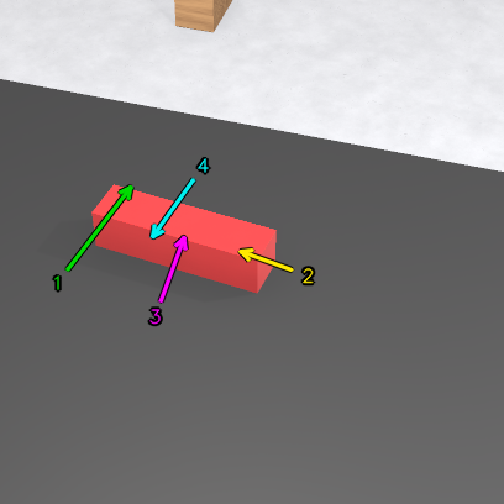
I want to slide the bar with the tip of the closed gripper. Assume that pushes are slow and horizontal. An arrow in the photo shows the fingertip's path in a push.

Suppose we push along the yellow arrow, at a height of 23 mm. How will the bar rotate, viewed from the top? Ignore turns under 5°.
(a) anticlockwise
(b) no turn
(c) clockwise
b
